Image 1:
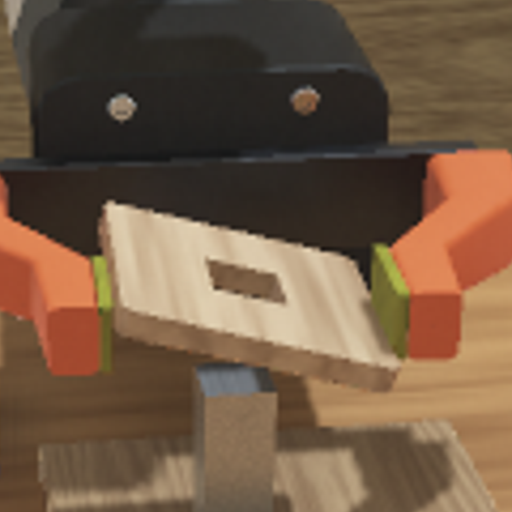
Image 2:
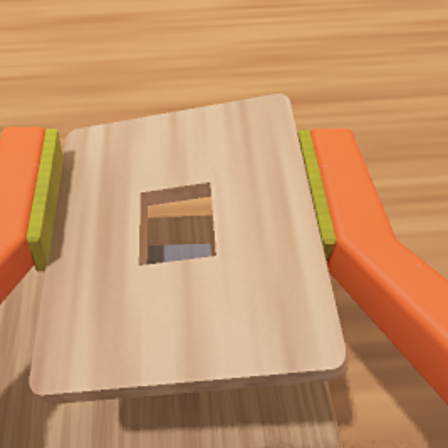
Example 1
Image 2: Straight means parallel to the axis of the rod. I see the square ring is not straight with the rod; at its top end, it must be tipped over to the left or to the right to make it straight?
It must be tipped to the right.
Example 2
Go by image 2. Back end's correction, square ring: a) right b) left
a
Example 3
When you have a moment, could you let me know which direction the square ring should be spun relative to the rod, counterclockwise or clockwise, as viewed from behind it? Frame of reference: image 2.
Counterclockwise
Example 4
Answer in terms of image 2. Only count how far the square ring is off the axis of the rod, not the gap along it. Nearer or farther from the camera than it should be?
farther
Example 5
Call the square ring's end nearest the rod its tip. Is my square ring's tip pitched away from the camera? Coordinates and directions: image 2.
Yes.
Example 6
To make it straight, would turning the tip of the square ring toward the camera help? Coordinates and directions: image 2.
Yes
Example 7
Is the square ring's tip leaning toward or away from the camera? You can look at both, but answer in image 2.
It's leaning away from the camera.
